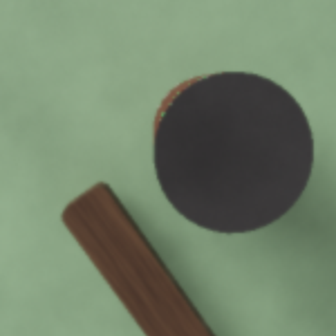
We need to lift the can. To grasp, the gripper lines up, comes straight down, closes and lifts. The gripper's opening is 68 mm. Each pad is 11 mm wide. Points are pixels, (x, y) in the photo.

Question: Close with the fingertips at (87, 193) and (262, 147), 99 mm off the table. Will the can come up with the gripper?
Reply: No.
